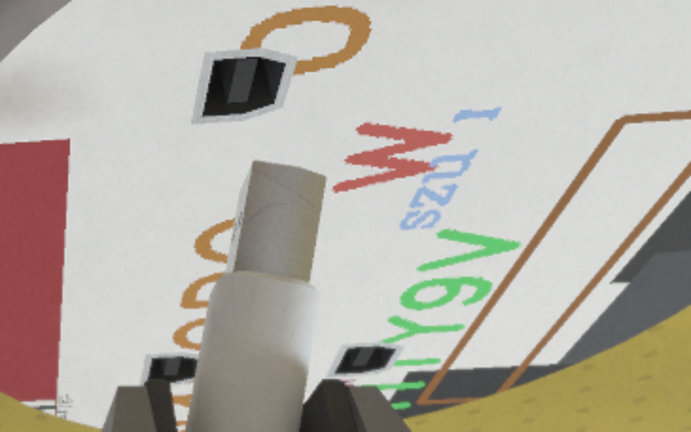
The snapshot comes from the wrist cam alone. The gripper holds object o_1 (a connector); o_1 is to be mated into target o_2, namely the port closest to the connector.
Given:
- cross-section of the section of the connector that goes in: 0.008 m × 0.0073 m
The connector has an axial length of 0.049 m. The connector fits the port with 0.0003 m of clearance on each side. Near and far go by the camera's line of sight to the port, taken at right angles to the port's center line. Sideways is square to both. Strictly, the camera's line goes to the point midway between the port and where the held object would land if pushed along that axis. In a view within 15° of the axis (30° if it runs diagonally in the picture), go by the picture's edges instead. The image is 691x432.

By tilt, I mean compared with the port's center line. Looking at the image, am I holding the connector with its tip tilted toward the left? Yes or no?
No
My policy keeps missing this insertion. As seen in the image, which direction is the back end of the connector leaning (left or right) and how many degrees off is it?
Left, 20.5 degrees
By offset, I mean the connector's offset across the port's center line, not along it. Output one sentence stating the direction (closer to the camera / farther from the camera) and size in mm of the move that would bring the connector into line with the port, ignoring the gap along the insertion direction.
Move it 1 mm farther from the camera.
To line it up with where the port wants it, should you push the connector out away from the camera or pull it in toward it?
Push out
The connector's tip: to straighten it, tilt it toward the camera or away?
Away, by 12.6°.
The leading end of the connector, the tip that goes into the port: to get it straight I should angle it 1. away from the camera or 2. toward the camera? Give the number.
1
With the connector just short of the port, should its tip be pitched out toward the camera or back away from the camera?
Back away from the camera
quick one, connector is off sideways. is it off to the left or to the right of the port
to the right
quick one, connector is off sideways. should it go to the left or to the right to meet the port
to the left
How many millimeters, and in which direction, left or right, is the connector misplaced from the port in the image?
2 mm, right
